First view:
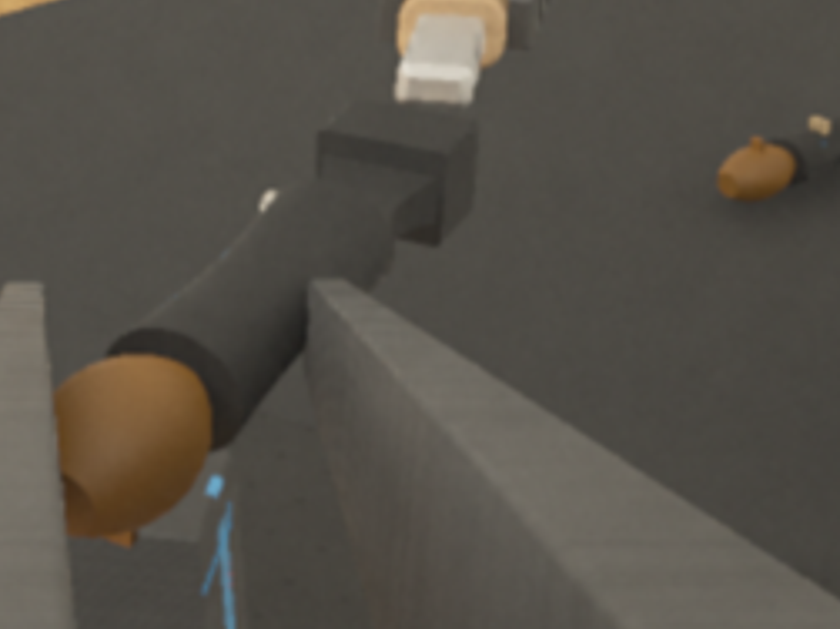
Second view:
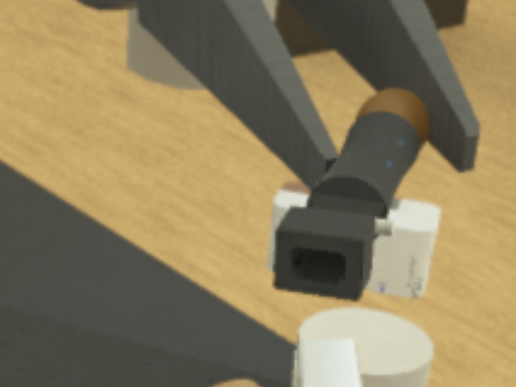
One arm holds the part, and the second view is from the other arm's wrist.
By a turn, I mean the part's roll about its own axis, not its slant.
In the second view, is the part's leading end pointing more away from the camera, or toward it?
Toward
